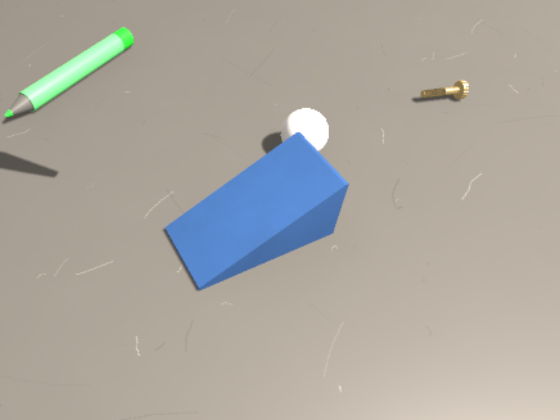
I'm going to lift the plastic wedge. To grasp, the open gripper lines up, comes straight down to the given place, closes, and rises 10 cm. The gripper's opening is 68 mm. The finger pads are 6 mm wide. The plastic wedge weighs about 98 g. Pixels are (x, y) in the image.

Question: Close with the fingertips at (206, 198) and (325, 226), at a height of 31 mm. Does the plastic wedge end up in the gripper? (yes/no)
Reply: no
